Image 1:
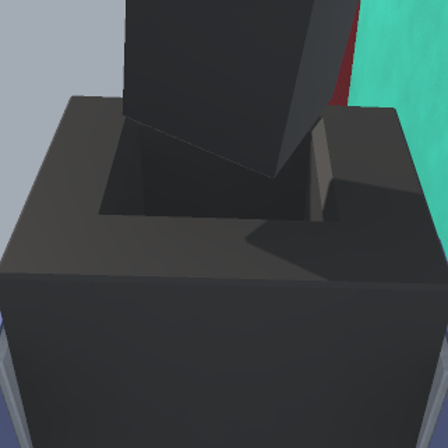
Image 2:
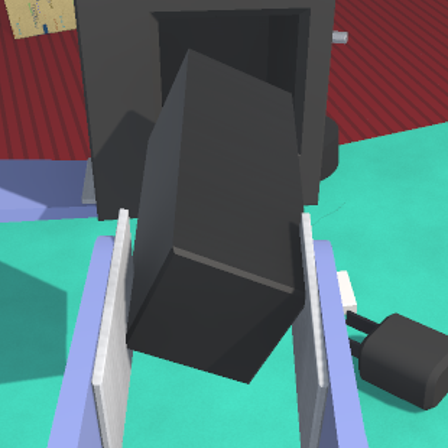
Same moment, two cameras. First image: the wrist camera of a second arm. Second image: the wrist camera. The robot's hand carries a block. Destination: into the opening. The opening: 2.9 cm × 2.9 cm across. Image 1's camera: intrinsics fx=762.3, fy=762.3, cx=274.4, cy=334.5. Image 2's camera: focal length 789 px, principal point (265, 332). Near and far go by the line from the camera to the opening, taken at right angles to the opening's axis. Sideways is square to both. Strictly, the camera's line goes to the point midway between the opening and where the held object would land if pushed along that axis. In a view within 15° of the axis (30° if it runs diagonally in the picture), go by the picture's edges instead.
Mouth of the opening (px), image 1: (223, 160)
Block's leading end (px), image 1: (232, 109)
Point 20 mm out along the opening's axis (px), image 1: (224, 25)
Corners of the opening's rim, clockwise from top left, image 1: (137, 114), (312, 121), (325, 214), (113, 207)
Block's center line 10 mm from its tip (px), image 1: (242, 43)
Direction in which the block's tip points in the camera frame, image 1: [-0.18, 0.62, 0.76]
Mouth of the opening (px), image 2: (230, 89)
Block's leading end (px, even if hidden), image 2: (218, 115)
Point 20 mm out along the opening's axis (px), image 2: (248, 129)
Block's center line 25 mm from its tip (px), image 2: (217, 188)
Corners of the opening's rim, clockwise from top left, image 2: (158, 21), (301, 17), (293, 149), (165, 156)
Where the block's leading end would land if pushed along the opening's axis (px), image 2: (211, 96)
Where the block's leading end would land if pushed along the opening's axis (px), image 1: (231, 174)
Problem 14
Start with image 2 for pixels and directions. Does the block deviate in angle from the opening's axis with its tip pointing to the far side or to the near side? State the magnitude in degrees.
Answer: 3° to the near side
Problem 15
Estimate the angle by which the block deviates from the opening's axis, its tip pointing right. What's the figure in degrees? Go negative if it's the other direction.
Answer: 12
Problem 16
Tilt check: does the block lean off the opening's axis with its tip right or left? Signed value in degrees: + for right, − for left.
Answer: 12
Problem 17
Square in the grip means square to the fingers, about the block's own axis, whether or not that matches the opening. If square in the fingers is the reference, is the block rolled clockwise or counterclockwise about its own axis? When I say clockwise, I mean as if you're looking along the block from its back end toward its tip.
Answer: Clockwise
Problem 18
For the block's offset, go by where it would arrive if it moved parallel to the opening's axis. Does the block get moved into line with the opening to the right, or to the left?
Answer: right
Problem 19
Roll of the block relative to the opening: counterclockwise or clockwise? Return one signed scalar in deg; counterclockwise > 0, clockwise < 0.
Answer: -23
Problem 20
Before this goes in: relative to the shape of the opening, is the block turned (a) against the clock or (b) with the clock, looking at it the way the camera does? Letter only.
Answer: b
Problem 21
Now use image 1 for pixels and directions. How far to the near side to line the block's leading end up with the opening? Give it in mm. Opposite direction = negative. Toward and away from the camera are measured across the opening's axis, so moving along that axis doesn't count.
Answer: -4
